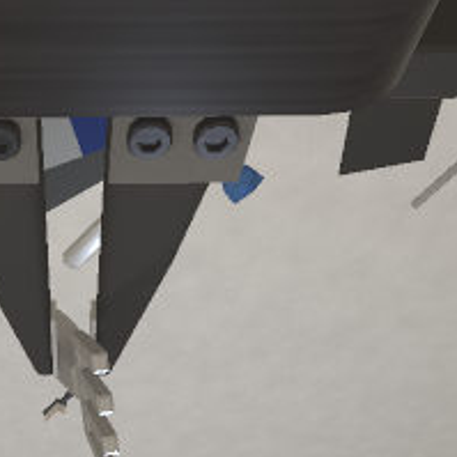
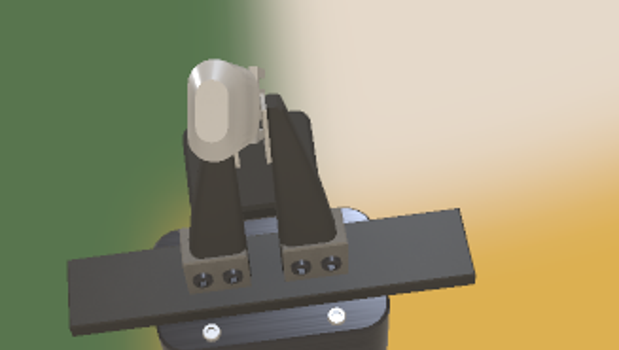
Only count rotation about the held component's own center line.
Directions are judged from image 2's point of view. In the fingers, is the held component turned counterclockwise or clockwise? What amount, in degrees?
clockwise, 8 degrees
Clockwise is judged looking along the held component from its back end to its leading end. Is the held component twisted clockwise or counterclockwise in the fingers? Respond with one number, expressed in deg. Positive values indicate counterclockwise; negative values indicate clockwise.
8
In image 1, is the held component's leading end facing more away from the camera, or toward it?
away
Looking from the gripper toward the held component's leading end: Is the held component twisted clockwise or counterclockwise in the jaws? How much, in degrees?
counterclockwise, 8 degrees
